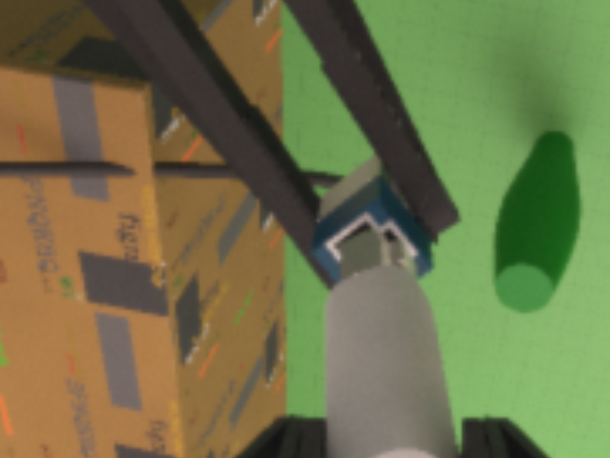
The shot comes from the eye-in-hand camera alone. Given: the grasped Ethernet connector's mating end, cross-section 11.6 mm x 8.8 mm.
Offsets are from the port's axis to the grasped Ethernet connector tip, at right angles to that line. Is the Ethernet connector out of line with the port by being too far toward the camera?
Yes
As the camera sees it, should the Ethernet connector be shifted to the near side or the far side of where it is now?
the far side
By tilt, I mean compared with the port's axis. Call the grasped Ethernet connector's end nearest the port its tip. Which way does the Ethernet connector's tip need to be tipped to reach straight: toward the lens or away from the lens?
Away from the lens, by 7°.
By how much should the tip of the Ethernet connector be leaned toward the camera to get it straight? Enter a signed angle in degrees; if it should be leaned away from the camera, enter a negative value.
-7°
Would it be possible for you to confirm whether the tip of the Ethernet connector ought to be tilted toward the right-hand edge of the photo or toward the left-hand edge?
It ought to be tilted toward the right-hand edge.
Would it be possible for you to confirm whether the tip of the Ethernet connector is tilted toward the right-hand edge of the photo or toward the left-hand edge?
It is tilted toward the left-hand edge.
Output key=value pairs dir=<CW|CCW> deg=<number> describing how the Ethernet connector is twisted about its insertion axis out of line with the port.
dir=CW deg=12
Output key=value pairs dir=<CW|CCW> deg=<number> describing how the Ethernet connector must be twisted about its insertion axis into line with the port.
dir=CCW deg=12
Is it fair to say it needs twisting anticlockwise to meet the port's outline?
Yes
